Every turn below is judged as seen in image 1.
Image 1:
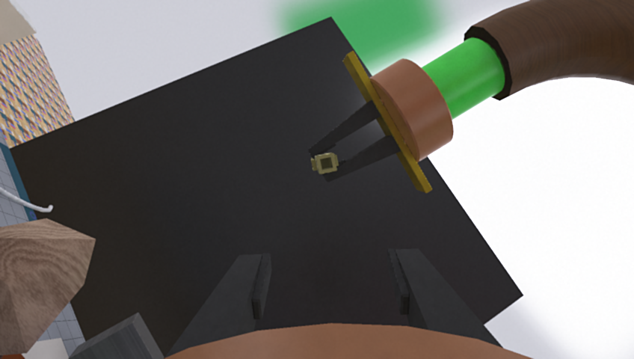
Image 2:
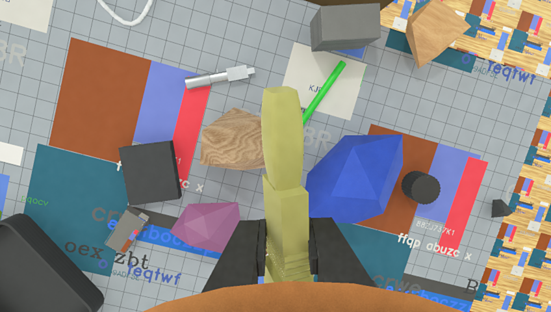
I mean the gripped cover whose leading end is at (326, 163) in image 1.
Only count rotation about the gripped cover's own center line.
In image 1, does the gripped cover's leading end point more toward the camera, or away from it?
toward
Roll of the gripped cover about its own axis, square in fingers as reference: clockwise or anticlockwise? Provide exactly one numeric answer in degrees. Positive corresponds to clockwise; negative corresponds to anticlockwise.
19
